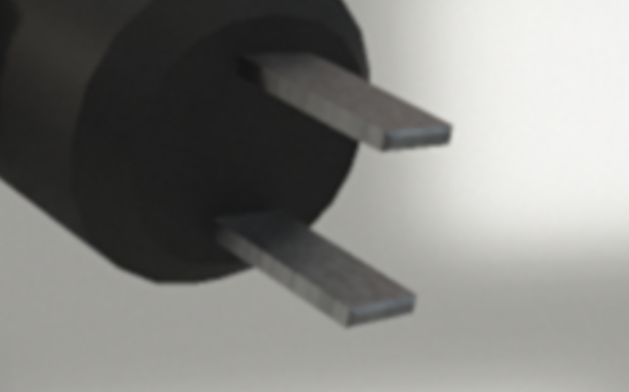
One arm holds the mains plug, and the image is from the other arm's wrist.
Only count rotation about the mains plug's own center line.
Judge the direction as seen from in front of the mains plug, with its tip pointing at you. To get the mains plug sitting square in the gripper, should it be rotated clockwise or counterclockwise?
Clockwise
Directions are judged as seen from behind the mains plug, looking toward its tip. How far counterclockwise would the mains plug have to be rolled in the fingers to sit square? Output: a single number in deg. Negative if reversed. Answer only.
5
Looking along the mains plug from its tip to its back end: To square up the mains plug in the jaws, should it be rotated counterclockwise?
No
